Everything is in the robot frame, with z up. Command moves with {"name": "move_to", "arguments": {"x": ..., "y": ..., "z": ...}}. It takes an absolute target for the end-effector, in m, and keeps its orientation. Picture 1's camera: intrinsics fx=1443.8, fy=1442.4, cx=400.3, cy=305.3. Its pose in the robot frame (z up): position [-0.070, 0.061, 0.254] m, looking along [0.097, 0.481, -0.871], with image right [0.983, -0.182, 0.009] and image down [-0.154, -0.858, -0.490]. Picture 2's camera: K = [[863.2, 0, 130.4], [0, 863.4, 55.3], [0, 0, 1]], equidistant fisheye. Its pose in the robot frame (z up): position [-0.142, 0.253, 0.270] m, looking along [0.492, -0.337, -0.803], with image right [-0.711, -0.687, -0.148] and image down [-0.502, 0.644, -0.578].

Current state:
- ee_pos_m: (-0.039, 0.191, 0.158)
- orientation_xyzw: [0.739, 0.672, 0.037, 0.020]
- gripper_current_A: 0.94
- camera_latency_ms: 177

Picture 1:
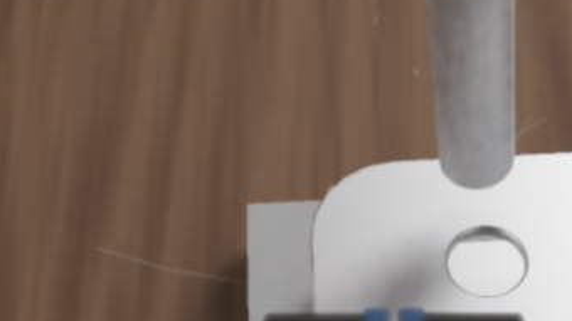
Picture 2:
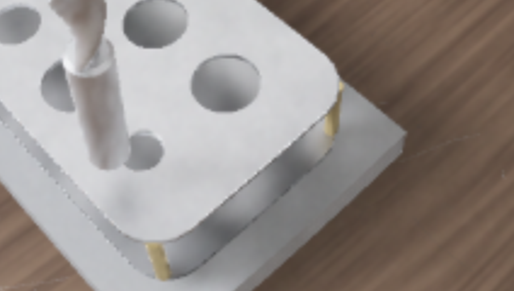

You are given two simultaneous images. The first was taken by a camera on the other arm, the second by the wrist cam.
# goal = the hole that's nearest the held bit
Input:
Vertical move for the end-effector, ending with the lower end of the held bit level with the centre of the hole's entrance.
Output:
{"name": "move_to", "arguments": {"x": -0.039, "y": 0.191, "z": 0.144}}
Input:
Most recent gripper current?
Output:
0.94 A
